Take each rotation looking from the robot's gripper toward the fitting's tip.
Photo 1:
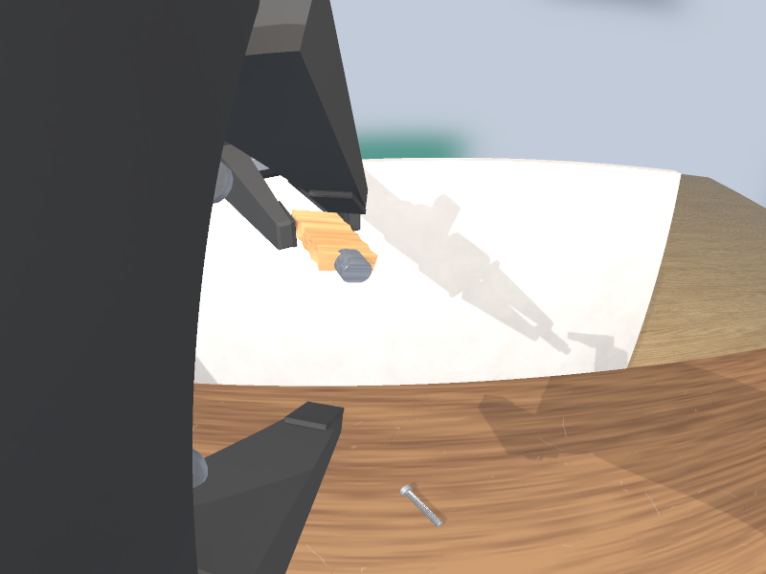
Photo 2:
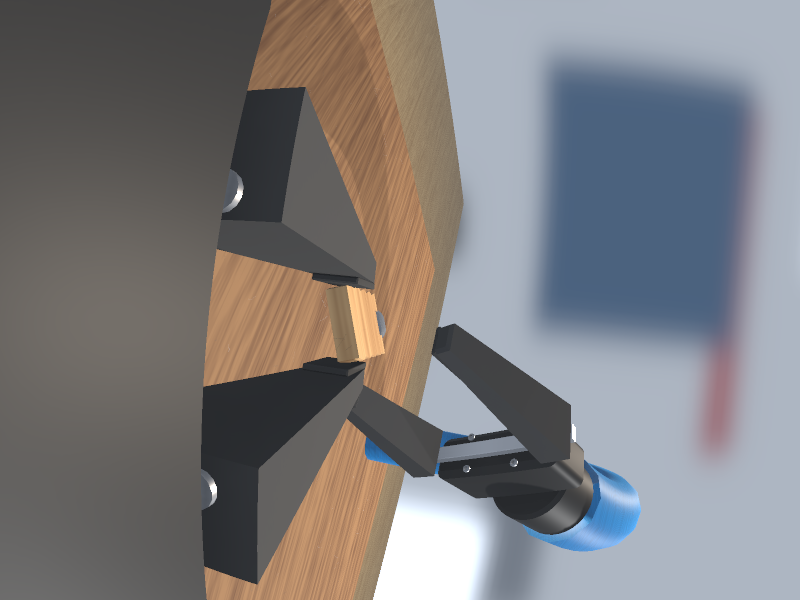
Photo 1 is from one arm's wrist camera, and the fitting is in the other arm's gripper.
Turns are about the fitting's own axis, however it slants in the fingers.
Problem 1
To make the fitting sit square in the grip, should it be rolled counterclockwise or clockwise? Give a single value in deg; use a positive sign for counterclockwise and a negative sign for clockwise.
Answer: -17
